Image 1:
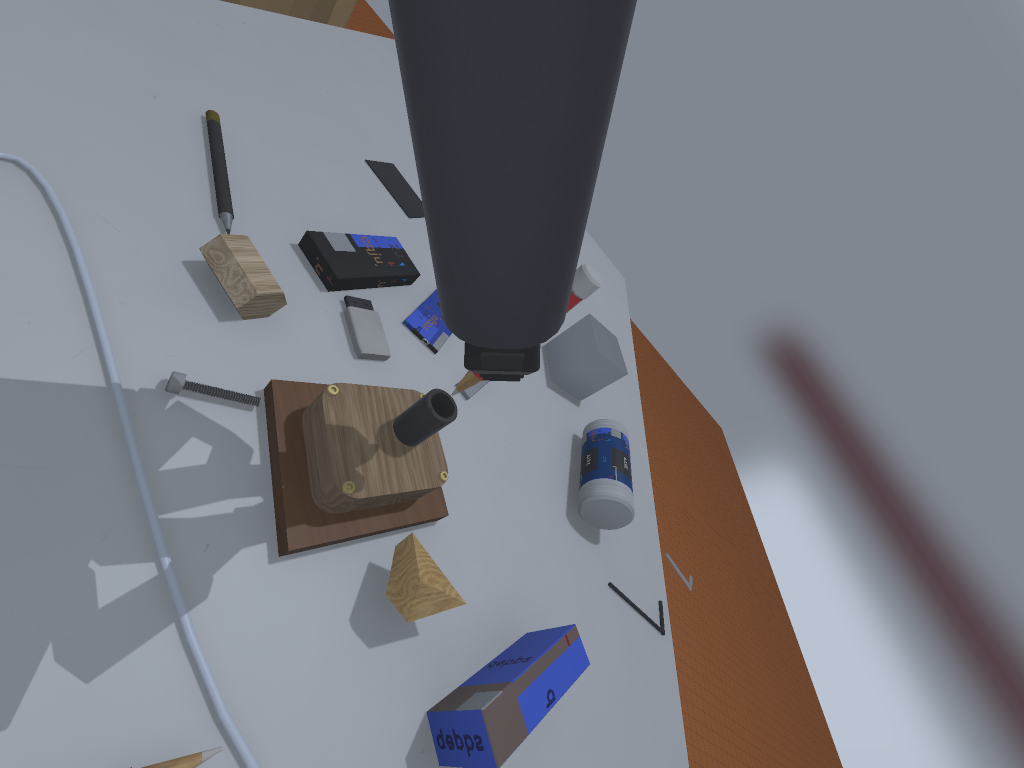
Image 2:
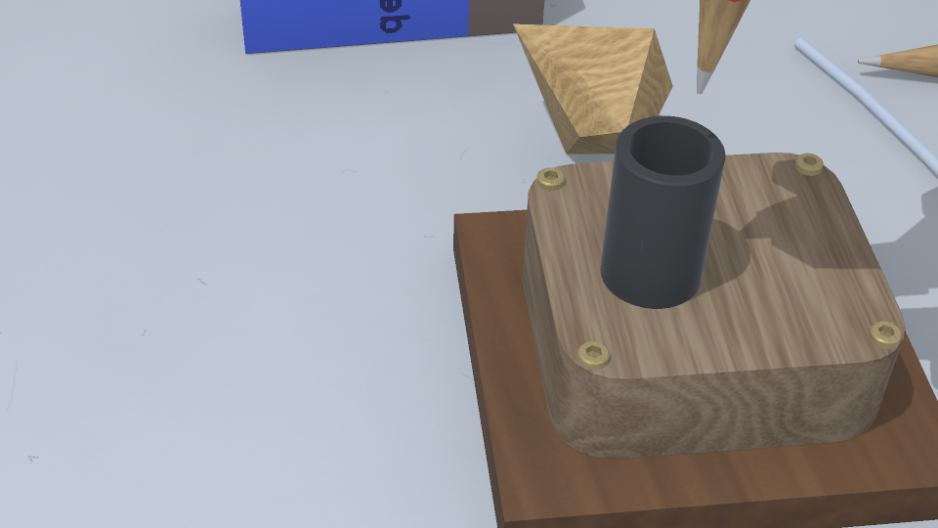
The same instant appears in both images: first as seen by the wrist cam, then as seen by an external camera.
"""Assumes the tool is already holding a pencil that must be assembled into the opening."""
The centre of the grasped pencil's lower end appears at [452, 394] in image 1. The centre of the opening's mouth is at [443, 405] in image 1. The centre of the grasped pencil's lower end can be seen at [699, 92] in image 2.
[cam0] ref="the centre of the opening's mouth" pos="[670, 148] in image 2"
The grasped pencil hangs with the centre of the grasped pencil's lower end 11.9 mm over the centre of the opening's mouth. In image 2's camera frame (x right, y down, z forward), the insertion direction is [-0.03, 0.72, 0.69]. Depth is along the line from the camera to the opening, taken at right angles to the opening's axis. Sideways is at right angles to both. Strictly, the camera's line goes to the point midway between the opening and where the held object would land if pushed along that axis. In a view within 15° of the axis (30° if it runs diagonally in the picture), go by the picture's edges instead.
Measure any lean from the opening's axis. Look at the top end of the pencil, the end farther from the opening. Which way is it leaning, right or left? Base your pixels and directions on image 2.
Right
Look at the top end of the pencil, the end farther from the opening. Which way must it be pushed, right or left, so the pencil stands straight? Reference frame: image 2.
Left
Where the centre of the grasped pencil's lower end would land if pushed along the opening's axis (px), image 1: [437, 405]
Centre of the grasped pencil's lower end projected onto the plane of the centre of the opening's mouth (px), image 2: [690, 145]
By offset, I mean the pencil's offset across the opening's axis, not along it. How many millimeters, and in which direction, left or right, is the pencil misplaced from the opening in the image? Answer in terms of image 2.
3.3 mm, right
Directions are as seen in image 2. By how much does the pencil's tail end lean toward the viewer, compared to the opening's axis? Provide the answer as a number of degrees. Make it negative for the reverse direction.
0
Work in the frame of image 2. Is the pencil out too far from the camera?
Yes
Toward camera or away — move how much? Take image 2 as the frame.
1.7 mm toward the camera.
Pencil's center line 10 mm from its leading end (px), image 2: [711, 45]
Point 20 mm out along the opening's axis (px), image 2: [685, 56]
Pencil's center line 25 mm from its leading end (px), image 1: [483, 368]
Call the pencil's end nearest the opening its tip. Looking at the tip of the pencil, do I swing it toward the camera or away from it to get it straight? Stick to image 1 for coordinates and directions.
Toward
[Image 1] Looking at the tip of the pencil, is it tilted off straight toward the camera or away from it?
Away
